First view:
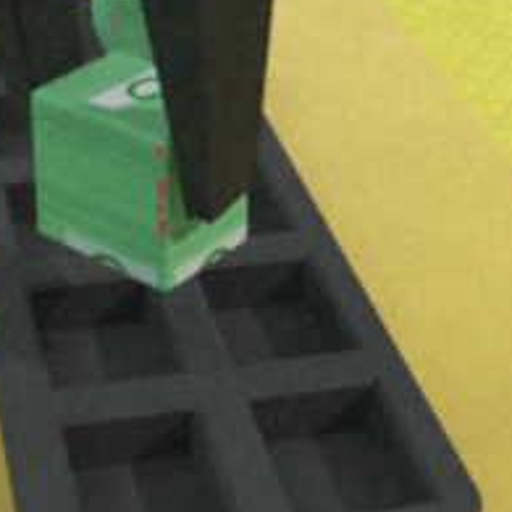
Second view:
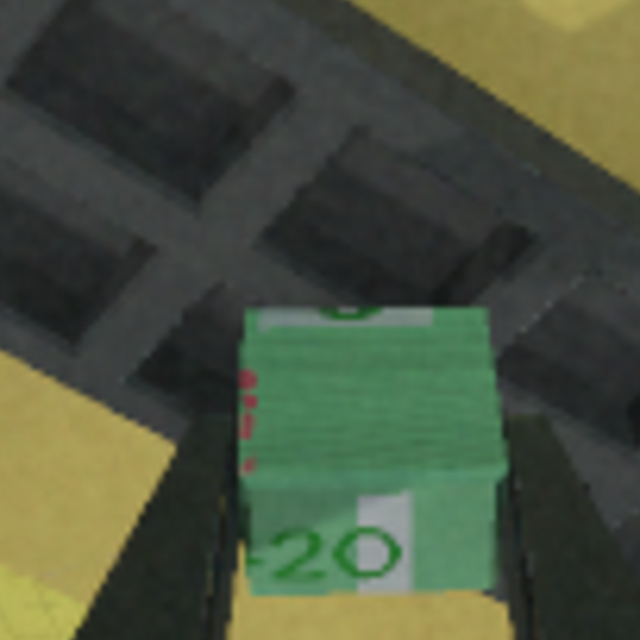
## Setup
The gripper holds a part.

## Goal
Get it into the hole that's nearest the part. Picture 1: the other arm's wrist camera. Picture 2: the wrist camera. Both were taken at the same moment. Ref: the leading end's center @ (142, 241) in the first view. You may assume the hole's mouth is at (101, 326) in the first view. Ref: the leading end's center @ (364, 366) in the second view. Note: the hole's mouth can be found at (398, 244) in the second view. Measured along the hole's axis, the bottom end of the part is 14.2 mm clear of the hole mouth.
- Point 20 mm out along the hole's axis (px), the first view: (98, 211)
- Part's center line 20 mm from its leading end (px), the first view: (140, 116)
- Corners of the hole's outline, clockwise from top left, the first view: (28, 286), (145, 272), (180, 369), (51, 386)
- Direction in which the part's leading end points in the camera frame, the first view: [-0.02, 0.85, 0.52]
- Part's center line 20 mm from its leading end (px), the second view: (371, 511)
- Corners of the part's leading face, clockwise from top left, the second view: (254, 311), (474, 307), (468, 415), (261, 420)
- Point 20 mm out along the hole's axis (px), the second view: (404, 369)
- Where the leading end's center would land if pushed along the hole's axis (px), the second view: (363, 279)
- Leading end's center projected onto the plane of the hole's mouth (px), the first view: (142, 321)

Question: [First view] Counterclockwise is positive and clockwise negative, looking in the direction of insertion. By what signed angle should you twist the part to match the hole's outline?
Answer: -38°

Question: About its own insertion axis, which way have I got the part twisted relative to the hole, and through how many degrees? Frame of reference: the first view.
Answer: Counterclockwise, through 38 degrees.

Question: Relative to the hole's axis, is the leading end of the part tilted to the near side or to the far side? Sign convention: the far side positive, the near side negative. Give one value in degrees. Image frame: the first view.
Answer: -1

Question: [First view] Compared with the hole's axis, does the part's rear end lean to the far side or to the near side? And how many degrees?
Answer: Far side, 1°

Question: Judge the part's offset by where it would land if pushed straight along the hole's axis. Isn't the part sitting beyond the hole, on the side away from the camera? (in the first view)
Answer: Yes

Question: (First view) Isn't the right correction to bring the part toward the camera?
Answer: Yes

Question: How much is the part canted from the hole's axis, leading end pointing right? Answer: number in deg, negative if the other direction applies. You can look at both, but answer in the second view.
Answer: -1
